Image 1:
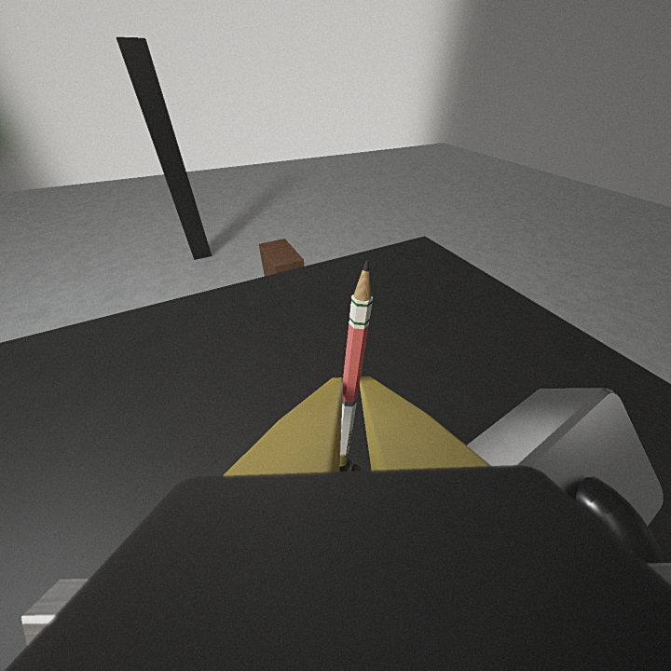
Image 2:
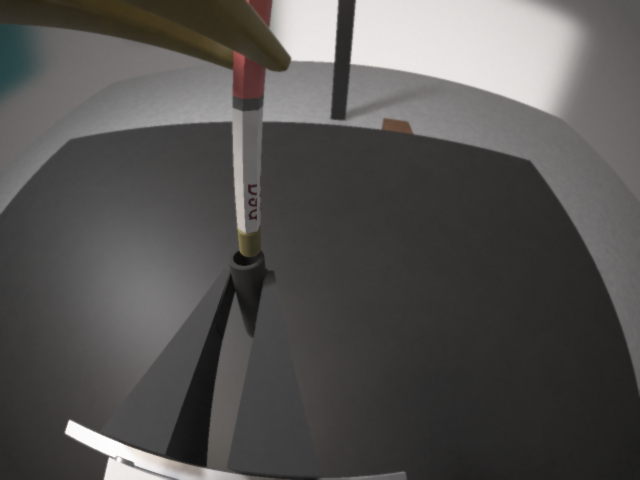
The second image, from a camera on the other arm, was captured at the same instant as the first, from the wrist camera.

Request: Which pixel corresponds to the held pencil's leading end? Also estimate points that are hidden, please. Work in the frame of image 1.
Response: (340,460)
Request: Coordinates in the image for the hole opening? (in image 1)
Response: (341,466)
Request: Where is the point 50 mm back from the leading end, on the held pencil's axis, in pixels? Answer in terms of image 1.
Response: (347,410)
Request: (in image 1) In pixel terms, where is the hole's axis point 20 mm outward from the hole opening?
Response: (337,445)
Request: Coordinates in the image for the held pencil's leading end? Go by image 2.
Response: (250,250)
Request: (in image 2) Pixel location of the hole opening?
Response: (246,256)
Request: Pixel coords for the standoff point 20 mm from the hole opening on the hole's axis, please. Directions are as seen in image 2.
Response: (239,213)
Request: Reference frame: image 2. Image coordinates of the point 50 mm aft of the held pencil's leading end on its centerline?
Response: (247,132)
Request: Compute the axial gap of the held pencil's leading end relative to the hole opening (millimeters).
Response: 1.4 mm
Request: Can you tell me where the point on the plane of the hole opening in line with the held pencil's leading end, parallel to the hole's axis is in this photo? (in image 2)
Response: (250,253)
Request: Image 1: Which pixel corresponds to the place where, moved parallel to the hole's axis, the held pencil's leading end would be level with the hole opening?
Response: (341,462)
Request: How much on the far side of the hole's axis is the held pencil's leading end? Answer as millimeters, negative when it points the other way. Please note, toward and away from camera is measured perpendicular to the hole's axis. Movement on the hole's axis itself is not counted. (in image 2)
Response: +1.9
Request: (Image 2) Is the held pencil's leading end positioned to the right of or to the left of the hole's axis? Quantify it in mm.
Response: Right, 2.1 mm
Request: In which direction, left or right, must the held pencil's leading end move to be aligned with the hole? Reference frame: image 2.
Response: Left
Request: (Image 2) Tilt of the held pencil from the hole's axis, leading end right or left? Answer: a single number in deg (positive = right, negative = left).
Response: -3
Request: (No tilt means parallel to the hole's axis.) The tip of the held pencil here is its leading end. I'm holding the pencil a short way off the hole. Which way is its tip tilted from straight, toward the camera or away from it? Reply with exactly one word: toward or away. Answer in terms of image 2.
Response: away
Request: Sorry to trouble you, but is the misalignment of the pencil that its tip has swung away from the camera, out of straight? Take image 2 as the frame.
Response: Yes
